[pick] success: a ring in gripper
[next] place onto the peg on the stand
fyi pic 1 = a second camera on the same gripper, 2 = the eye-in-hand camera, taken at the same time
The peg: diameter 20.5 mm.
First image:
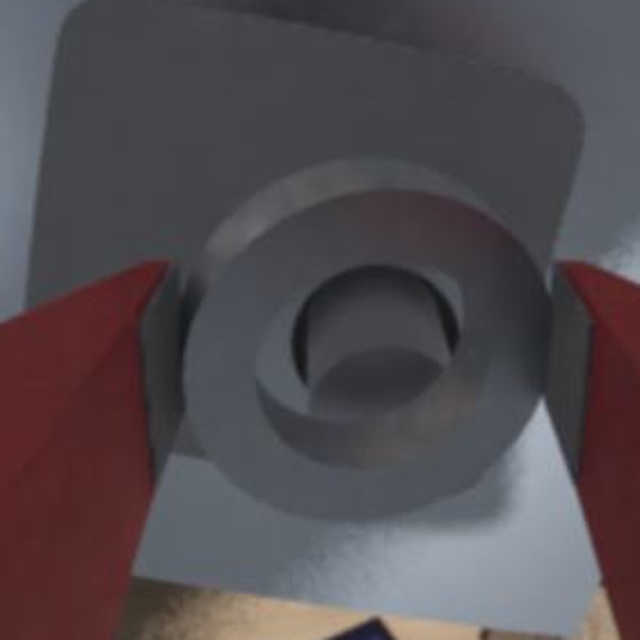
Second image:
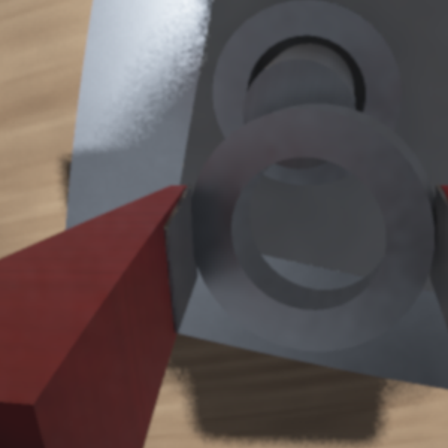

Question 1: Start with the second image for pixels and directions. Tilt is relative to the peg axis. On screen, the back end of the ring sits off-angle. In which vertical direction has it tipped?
Up

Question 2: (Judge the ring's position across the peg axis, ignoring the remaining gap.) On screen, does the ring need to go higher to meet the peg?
Yes

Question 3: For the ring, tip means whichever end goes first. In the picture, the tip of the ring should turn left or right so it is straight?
left

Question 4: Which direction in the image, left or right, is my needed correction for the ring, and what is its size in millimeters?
Left, 4 mm

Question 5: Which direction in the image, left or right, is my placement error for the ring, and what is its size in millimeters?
Right, 4 mm
